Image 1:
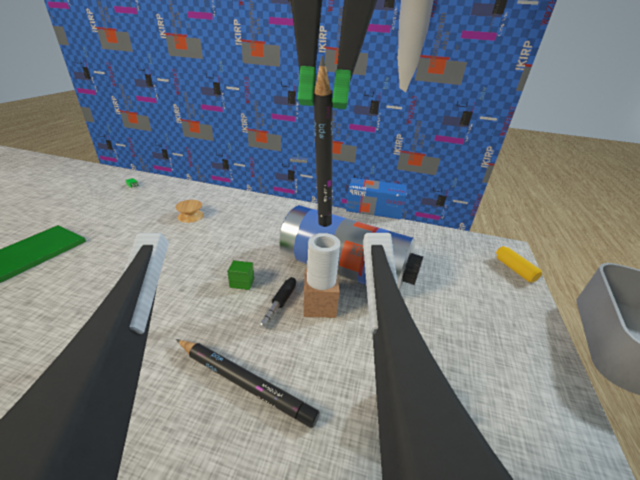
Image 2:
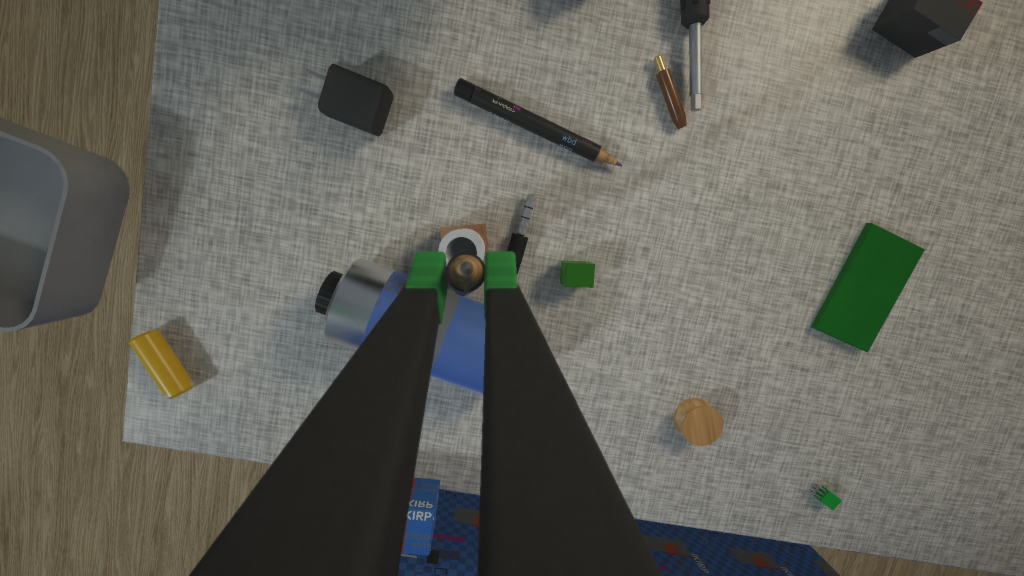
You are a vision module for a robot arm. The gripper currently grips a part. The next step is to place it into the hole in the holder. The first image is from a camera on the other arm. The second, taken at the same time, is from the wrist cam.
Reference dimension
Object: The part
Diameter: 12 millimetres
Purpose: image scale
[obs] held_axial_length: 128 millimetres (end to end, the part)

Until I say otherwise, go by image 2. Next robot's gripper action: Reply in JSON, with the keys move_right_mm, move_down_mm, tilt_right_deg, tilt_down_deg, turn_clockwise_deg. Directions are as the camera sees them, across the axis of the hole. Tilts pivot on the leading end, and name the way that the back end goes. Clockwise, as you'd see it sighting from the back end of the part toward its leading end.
{"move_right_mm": -1.0, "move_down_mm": -17.5, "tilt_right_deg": -4, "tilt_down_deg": 10, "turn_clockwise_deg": 0}
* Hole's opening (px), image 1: x=324, y=242
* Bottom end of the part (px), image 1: x=325, y=223
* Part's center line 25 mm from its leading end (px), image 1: x=324, y=199
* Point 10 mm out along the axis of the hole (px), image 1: x=325, y=231
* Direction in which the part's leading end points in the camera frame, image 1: [0.02, 0.71, 0.70]
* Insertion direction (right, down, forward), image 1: [-0.06, 0.82, 0.57]
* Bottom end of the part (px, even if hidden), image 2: x=463, y=285
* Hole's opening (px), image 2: x=461, y=252
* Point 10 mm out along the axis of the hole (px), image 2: x=460, y=253
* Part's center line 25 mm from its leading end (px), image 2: x=463, y=283
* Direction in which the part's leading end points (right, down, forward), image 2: [-0.12, 0.03, 0.99]
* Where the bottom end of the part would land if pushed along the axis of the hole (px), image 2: x=463, y=283
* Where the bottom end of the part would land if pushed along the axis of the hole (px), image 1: x=324, y=230
